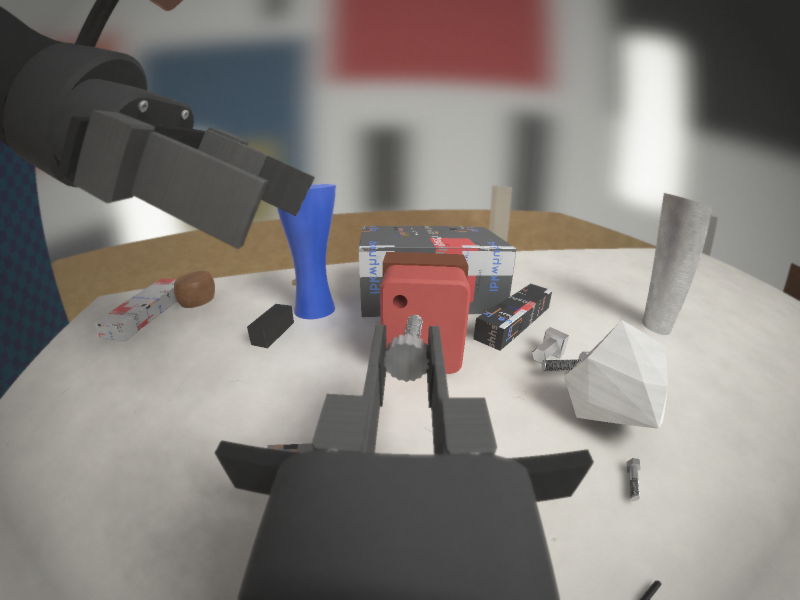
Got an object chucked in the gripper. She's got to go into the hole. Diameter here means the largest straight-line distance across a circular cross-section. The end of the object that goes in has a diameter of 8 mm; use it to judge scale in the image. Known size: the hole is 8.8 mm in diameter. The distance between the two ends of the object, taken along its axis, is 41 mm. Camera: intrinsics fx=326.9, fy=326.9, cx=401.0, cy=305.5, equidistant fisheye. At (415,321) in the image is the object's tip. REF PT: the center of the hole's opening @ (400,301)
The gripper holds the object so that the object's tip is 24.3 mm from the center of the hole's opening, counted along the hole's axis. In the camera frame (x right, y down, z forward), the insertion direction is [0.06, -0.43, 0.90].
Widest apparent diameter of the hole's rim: 15 px
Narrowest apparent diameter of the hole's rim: 13 px
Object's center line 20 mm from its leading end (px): (411,339)
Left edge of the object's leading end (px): (407,320)
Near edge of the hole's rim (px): (400,294)
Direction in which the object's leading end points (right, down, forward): [0.13, -0.38, 0.91]
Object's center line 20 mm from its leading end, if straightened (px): (414,341)

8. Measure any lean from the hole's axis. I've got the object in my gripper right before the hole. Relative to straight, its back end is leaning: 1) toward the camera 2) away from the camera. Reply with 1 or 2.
1

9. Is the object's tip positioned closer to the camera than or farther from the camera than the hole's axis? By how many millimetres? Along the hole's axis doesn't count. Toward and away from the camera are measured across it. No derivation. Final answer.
0.8 mm closer

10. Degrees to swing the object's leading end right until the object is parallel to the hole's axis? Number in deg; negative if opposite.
-4
